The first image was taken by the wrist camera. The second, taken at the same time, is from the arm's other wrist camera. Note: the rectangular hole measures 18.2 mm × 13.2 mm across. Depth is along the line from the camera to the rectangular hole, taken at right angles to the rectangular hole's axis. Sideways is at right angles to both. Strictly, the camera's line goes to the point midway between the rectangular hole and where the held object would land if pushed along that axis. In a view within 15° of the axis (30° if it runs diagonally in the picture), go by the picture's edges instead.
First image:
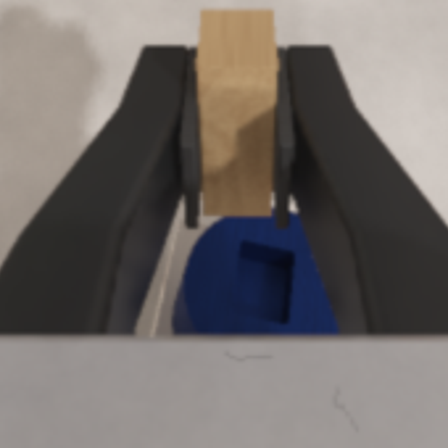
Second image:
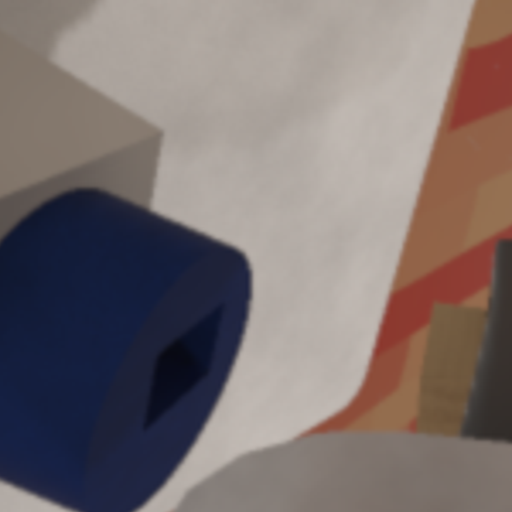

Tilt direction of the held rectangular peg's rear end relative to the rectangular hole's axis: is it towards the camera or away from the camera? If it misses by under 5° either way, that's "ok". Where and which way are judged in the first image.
Away
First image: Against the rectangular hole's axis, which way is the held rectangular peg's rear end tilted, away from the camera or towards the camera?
Away
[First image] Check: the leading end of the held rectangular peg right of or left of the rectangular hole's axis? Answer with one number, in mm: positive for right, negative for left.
-13.0
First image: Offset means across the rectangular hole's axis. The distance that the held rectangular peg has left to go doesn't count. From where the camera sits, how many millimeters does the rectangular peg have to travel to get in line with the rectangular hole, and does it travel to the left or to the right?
13.0 mm, to the right
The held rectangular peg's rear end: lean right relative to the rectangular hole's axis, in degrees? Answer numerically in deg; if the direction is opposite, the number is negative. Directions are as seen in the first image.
-15
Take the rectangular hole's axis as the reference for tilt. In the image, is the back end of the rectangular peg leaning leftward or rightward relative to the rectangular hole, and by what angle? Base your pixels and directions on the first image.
Leftward, 15°
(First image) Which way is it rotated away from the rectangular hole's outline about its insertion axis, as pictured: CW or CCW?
CCW
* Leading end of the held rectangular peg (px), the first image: [237, 183]
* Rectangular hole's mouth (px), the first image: [264, 280]
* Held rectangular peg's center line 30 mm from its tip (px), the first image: [237, 51]
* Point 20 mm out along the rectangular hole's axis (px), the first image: [285, 237]
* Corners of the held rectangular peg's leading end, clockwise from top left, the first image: [206, 153], [268, 153], [271, 216], [202, 216]
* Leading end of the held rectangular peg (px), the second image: [424, 373]
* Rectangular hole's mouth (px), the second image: [185, 364]
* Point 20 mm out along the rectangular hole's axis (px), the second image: [317, 421]
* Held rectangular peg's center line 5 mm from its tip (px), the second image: [461, 378]
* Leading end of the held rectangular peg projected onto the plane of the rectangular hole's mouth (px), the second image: [209, 281]
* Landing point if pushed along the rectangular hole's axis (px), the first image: [209, 259]
